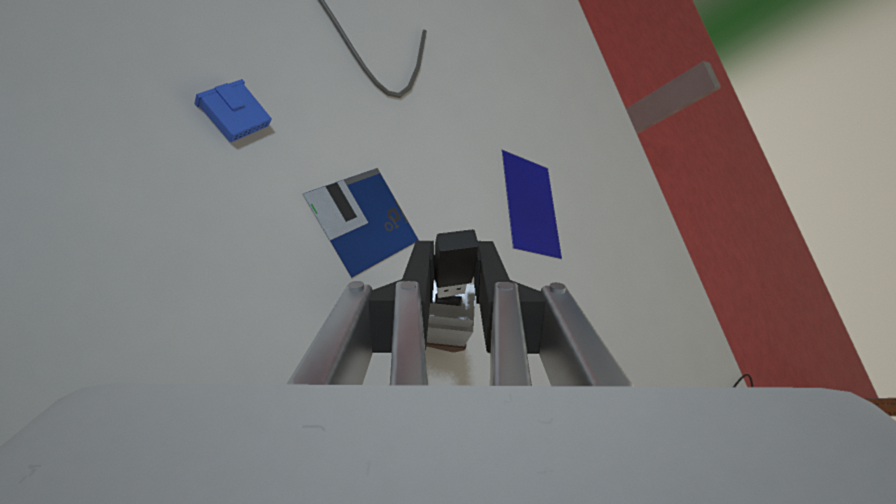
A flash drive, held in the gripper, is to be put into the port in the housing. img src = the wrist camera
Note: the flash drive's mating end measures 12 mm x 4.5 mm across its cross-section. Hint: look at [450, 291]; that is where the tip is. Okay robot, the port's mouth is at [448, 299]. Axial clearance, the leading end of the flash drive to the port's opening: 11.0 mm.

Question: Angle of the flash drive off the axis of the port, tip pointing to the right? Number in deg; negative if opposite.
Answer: 4
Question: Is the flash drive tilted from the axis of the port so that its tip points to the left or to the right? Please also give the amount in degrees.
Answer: 4° right
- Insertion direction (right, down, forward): [-0.09, 0.42, 0.90]
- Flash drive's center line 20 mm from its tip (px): [453, 267]
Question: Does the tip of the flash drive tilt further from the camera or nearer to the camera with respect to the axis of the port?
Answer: Nearer
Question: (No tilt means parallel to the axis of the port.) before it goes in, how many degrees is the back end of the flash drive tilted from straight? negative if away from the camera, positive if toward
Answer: -7°
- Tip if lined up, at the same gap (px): [450, 291]
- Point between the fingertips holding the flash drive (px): [454, 261]
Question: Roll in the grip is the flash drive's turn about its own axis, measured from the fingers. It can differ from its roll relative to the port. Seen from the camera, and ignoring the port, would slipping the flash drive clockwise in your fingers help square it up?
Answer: Yes
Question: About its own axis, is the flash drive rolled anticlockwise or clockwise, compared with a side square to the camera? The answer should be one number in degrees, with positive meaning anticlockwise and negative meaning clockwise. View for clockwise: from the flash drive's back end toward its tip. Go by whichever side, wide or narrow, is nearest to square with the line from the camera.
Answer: 18
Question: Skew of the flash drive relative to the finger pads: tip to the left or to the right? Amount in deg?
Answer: 3° left
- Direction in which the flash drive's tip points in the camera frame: [-0.06, 0.54, 0.84]
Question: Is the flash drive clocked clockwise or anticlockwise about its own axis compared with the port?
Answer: Anticlockwise
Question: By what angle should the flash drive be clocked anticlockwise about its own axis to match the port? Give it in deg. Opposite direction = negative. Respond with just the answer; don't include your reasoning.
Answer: -15
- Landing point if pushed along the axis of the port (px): [448, 299]
